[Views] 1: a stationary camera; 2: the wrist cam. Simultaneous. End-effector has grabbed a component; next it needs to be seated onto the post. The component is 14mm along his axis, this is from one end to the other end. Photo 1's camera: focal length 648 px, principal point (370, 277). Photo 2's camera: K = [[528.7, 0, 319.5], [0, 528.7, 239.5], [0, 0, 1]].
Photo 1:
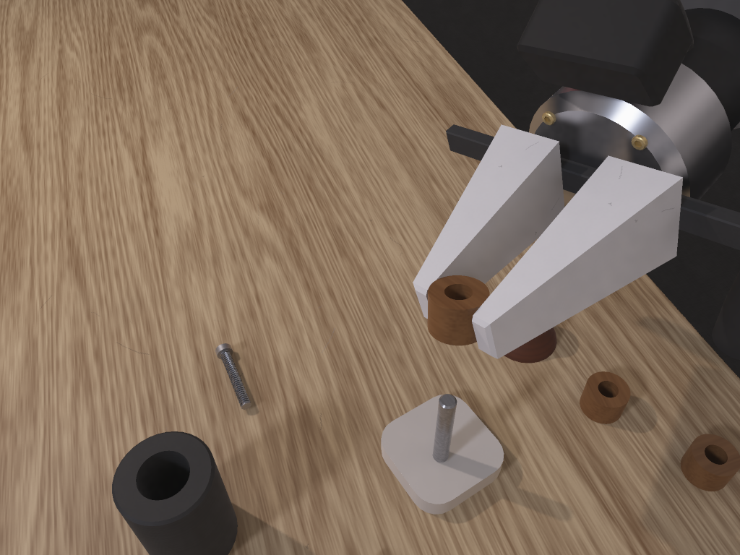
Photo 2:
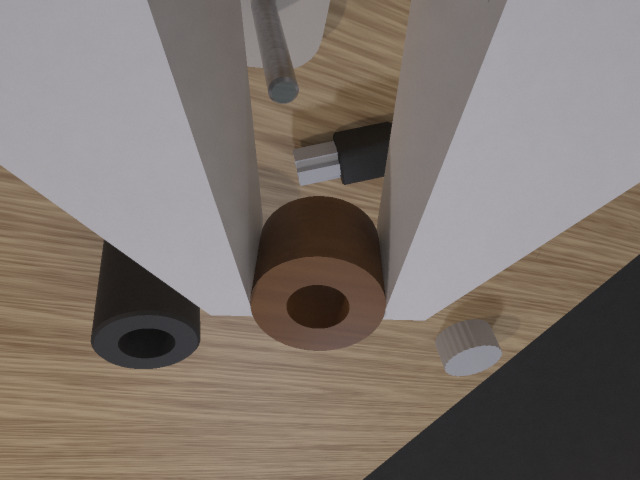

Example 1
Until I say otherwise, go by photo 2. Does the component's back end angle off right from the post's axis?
No
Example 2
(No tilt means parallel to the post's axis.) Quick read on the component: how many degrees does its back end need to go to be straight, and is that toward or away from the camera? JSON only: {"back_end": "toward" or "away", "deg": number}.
{"back_end": "away", "deg": 10}
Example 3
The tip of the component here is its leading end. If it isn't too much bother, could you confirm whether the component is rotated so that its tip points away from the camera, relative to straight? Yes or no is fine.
Yes
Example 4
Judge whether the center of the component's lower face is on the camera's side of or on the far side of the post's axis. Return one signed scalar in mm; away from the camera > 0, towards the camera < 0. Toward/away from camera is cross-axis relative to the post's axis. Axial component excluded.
0.6
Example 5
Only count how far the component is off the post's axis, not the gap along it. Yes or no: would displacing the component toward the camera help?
Yes
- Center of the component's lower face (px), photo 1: (457, 327)
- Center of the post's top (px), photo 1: (448, 400)
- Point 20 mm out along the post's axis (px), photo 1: (452, 368)
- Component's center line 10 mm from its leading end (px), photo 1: (458, 302)
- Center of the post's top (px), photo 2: (283, 92)
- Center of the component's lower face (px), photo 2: (319, 243)
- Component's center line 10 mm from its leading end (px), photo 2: (318, 288)
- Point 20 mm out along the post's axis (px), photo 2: (297, 150)
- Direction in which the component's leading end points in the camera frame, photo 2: [0.02, -0.63, 0.77]
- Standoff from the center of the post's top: 43.1 mm
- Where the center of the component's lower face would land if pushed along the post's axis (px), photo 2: (284, 94)
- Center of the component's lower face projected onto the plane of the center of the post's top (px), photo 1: (447, 401)
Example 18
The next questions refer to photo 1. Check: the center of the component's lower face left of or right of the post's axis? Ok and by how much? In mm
0.3 mm left
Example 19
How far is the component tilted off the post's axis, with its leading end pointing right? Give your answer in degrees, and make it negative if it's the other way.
4
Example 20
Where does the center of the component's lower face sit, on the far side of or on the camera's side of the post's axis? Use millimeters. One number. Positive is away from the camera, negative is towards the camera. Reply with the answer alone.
-0.5
